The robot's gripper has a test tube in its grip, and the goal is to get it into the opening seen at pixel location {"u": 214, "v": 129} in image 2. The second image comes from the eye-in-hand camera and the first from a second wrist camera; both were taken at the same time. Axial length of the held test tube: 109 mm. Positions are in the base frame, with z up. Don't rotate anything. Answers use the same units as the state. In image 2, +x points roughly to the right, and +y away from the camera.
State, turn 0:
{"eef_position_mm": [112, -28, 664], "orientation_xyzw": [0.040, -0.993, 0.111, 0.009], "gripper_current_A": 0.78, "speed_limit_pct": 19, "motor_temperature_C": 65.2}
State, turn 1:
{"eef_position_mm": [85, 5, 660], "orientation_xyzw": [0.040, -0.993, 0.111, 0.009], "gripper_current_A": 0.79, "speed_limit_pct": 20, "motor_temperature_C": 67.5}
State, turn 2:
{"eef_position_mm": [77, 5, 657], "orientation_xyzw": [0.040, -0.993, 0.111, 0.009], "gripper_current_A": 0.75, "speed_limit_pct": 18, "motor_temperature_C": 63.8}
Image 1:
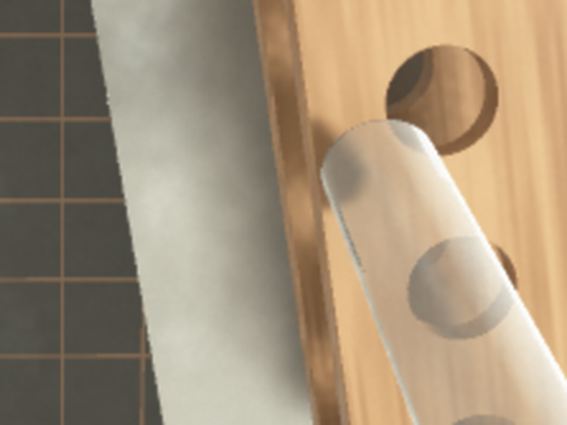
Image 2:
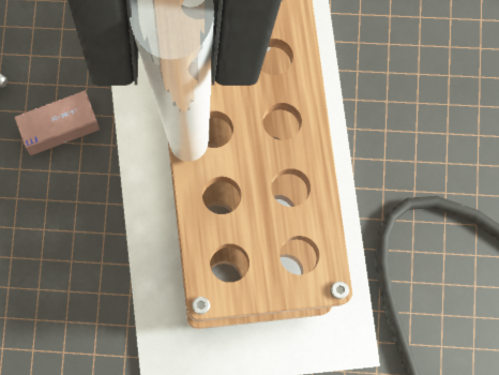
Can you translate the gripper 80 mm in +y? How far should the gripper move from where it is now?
[0, 80, 0]
